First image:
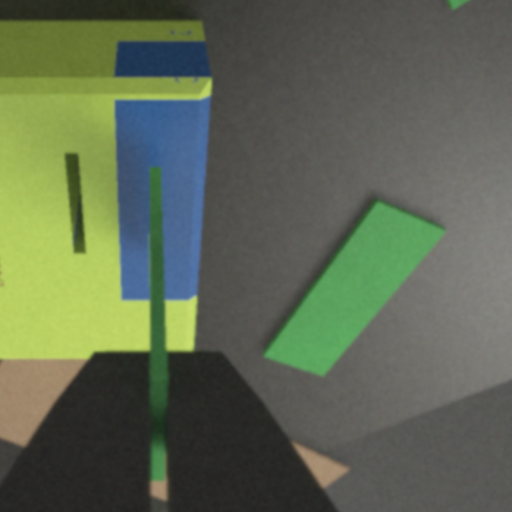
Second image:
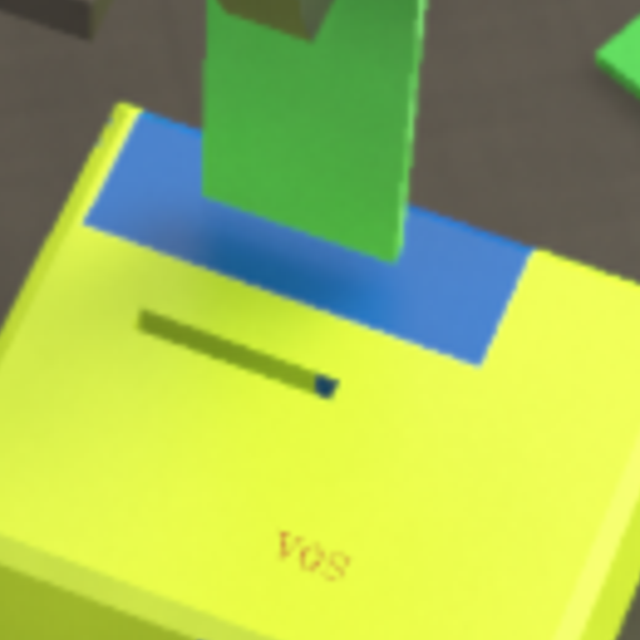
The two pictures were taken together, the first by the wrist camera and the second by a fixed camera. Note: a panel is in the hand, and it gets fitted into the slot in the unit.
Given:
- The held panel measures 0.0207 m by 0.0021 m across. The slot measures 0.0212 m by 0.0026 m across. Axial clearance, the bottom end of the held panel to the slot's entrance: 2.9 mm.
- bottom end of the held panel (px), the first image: [154, 218]
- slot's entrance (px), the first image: [75, 206]
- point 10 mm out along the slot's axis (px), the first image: [71, 234]
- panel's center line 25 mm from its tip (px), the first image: [156, 298]
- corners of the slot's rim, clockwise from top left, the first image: [64, 152], [78, 152], [86, 253], [73, 253]
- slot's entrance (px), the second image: [235, 354]
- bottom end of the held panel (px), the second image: [300, 223]
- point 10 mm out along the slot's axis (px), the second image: [238, 300]
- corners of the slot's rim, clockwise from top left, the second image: [141, 307], [341, 380], [331, 401], [131, 328]
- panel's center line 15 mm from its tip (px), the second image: [306, 138]
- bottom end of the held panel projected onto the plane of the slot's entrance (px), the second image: [299, 239]
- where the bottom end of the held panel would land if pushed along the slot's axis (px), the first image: [154, 210]
